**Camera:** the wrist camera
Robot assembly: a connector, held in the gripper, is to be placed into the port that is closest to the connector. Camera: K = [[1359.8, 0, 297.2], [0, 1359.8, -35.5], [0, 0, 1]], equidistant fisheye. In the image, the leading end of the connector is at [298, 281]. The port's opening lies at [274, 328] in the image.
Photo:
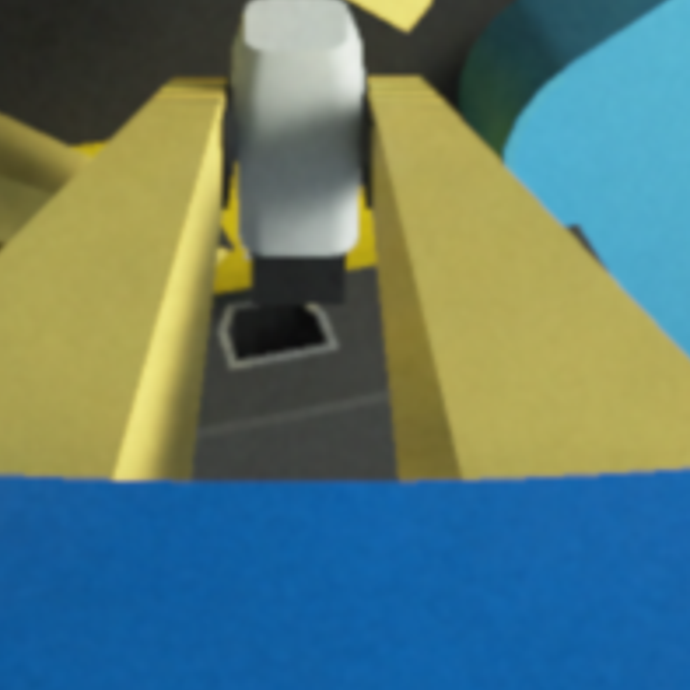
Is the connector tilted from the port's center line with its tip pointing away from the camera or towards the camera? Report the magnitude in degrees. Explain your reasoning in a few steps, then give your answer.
Tip at [298, 281]
30 mm back along its center line: [297, 129]
If it were straight, that would be at [303, 123]
The difference has a component of 6.4 px towards the camera
At about 4.75 px/mm, that's 6.4 / 4.75 = 1.3 mm
Its tail end leans asin(1.3 / 30) = 2° that way, so its tip points away from the camera
So: away, 2 deg
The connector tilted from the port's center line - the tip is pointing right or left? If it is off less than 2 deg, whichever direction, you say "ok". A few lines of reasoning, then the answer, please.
Tip at [298, 281]
30 mm back along its center line: [297, 129]
If it were straight, that would be at [303, 123]
The difference has a component of 5.6 px left
At about 7.55 px/mm, that's 5.6 / 7.55 = 0.7 mm
Its tail end leans asin(0.7 / 30) = 1° that way, so its tip points right
So: ok
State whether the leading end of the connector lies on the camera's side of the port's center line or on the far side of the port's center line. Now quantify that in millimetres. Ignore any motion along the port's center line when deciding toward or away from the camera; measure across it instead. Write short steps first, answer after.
Tip at [298, 281], port at [274, 328]
Gap along the axis ≈ 7.2 mm
Pushed straight in, it lands at [297, 314]
Its miss has a component of 14.7 px away from the camera
Scale that way ≈ 4.86 px/mm
Offset = 14.7 / 4.86 = 3.0 mm
So: far side, 3.0 mm
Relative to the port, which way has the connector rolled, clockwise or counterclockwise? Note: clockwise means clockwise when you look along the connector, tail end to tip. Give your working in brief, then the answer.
Across its tip, its midline runs from [252, 281] to [344, 281]
Matched to the port, that would run from [253, 290] to [342, 272]
So it's rolled about 15° clockwise
So: clockwise
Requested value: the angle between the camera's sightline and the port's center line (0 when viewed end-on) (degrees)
42 deg
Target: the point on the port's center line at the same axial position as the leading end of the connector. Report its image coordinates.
[274, 295]
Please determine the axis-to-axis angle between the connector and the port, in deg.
3 deg
